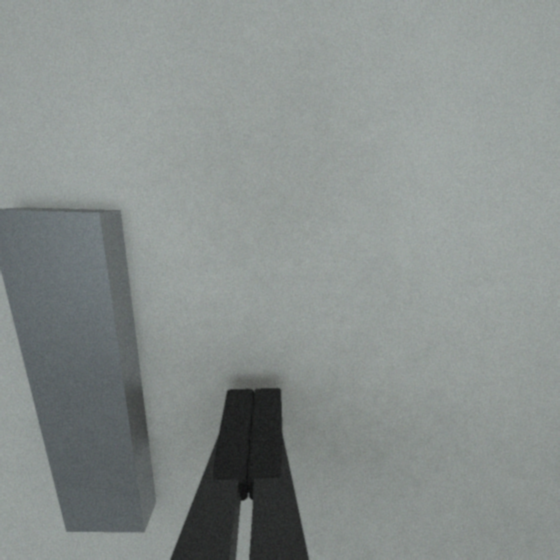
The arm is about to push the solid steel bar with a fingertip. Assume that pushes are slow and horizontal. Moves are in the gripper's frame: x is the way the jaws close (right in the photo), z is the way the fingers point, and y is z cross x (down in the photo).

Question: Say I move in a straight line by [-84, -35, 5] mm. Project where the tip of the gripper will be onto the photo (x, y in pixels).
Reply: [5, 318]

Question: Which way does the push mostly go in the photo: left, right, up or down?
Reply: left

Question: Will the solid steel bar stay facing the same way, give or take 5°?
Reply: No
